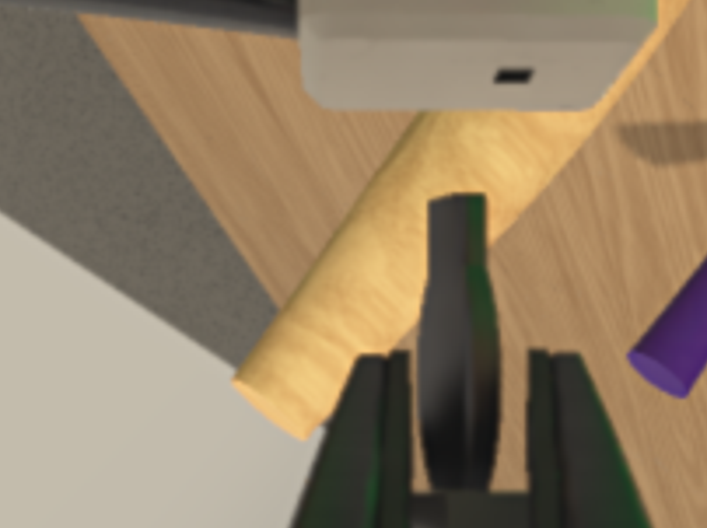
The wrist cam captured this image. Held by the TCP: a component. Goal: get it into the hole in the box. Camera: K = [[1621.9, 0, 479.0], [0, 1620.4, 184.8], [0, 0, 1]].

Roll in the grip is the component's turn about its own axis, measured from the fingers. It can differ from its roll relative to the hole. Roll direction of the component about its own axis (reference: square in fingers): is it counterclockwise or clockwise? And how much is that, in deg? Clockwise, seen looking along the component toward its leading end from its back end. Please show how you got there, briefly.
Across its leading end, its midline runs from [440, 195] to [472, 198]
Square in the fingers, that would run from [438, 197] to [474, 196]
So it's rolled about 31° clockwise
Answer: clockwise, 31°

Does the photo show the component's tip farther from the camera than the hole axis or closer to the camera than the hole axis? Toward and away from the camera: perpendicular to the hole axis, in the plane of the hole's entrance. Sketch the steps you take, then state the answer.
Leading end at [456, 197], hole at [513, 76]
Gap along the axis ≈ 11.6 mm
Pushed straight in, it lands at [455, 67]
Its miss has a component of 9.4 px closer to the camera
Scale that way ≈ 2.61 px/mm
Offset = 9.4 / 2.61 = 3.6 mm
Answer: closer

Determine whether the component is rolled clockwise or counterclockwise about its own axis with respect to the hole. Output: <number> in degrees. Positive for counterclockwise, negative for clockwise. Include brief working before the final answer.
Across its leading end, its midline runs from [440, 195] to [472, 198]
Matched to the hole, that would run from [438, 197] to [474, 197]
So it's rolled about 26° clockwise
Answer: -26

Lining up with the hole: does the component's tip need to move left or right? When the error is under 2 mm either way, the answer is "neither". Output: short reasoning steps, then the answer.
Leading end at [456, 197], hole at [513, 76]
Gap along the axis ≈ 11.6 mm
Pushed straight in, it lands at [455, 67]
Its miss has a component of 58.1 px left
Scale that way ≈ 11.14 px/mm
Offset = 58.1 / 11.14 = 5.2 mm
Answer: right

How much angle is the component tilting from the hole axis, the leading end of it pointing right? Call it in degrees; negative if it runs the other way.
0

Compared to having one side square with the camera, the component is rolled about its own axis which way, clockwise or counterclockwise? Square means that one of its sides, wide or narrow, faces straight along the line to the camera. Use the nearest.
clockwise

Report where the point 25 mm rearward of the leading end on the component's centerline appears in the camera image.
[459, 487]

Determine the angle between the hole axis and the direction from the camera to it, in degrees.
77°

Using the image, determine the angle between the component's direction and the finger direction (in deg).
47°

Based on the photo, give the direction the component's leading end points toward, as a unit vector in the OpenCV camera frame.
[-0.01, -0.99, 0.16]
